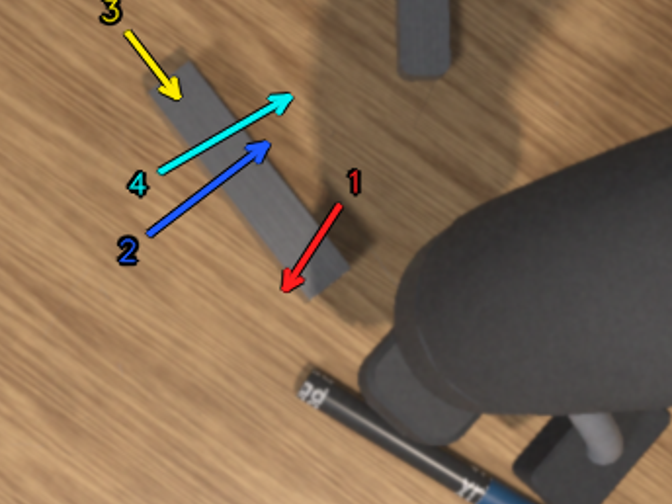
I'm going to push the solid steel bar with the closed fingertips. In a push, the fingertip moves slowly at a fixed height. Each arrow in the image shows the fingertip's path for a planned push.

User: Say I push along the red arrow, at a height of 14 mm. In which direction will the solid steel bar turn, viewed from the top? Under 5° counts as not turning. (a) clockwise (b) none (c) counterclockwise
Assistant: a
